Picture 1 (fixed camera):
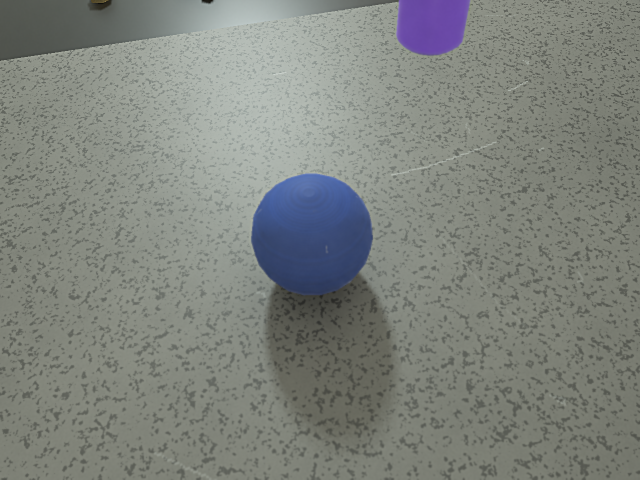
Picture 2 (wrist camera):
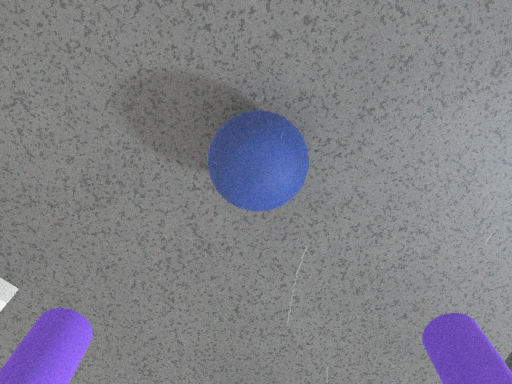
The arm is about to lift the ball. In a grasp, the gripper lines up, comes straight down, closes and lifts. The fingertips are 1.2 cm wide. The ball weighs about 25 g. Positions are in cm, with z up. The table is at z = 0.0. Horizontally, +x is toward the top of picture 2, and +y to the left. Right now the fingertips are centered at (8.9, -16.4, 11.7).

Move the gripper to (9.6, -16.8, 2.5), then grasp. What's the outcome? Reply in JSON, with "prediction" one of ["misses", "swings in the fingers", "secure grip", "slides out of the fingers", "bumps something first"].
{"prediction": "secure grip"}
